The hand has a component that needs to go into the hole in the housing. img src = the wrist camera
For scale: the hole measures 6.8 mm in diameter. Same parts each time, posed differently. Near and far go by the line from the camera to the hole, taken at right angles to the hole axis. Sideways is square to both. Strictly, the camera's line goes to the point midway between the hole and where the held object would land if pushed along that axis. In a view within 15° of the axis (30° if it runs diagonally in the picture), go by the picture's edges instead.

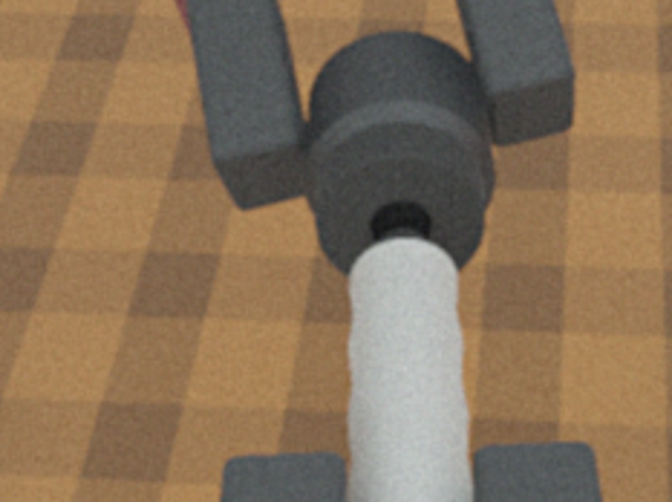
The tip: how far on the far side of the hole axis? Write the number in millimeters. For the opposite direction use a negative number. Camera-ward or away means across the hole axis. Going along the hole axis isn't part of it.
0.0

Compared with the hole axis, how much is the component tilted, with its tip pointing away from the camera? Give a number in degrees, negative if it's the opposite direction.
0.0

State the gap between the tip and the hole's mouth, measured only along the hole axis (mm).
4.2 mm

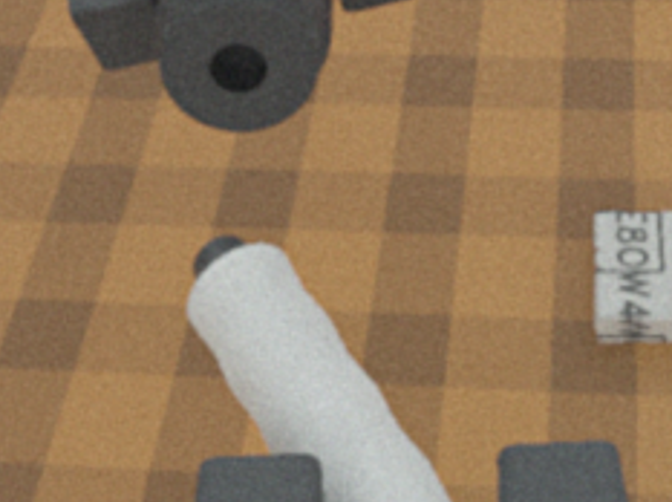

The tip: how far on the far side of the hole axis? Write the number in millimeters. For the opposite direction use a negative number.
3.7

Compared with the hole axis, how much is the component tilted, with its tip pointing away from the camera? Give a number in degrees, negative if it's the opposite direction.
-1.8

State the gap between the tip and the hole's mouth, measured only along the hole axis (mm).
29.0 mm

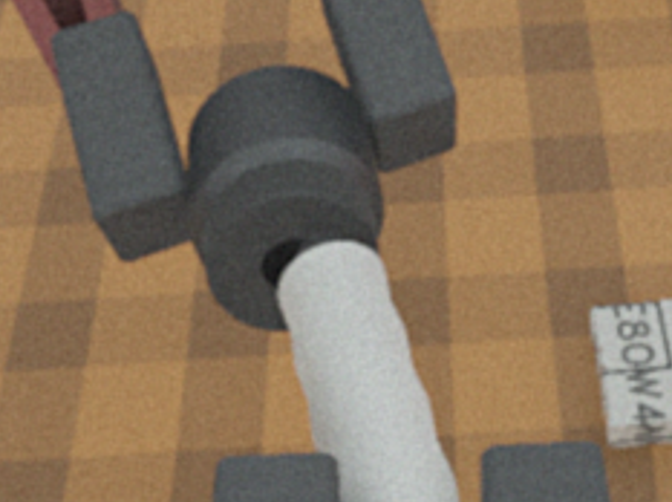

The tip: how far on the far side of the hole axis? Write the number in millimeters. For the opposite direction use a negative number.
-2.2

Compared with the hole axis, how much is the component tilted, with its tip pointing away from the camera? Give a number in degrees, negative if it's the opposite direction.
-1.3

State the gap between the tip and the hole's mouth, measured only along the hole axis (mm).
1.9 mm

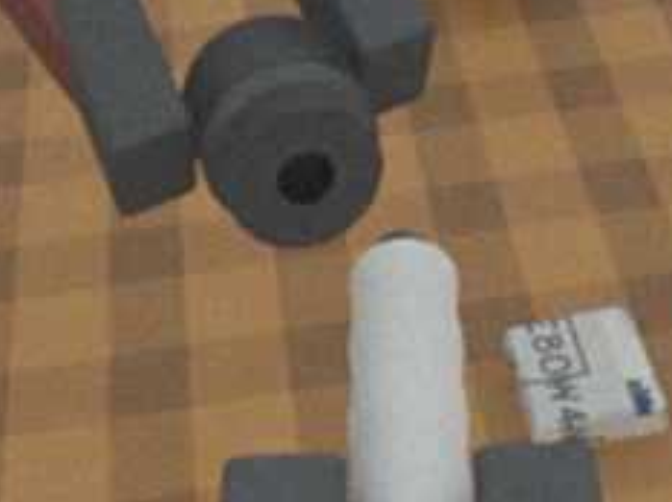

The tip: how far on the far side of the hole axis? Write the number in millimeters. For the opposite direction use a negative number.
2.5

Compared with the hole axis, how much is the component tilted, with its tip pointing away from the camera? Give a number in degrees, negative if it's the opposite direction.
-0.7

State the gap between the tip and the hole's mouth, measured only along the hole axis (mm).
17.7 mm

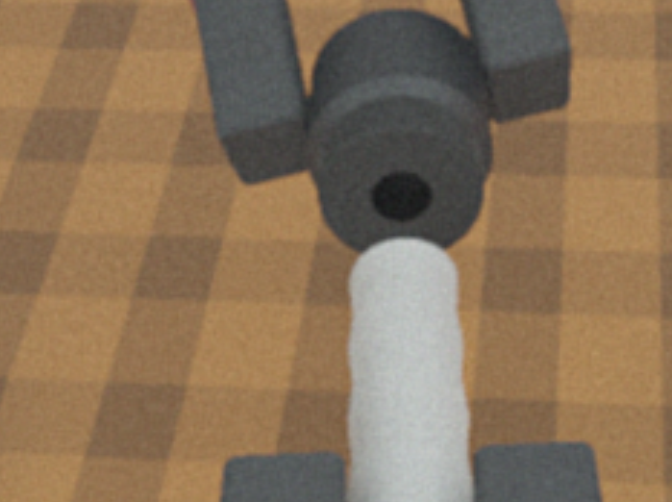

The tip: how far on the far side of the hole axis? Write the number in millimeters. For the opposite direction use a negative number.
0.0

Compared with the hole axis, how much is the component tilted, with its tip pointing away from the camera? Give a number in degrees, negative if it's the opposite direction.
0.0

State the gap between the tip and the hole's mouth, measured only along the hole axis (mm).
9.3 mm

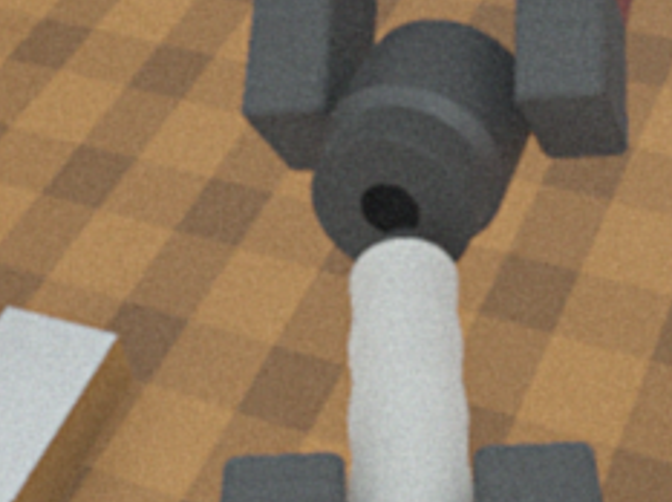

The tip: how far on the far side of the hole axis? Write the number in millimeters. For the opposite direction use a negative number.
1.2

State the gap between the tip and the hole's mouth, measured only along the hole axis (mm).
3.4 mm

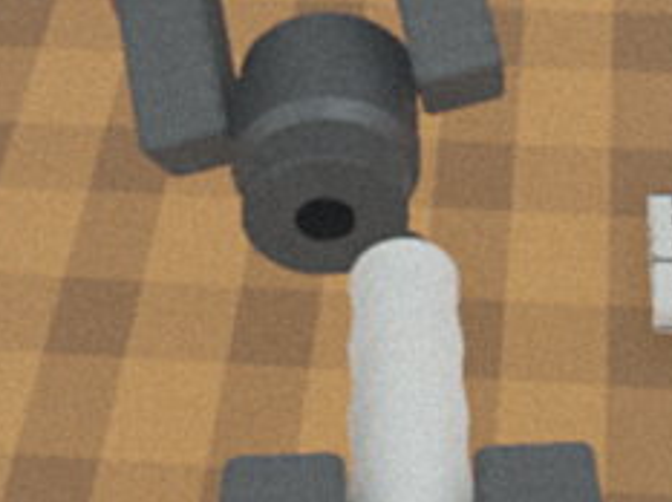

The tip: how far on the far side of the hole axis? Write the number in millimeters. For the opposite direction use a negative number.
-1.9

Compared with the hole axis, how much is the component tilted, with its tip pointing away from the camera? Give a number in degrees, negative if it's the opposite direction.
8.6

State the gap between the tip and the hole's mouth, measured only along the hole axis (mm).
6.5 mm
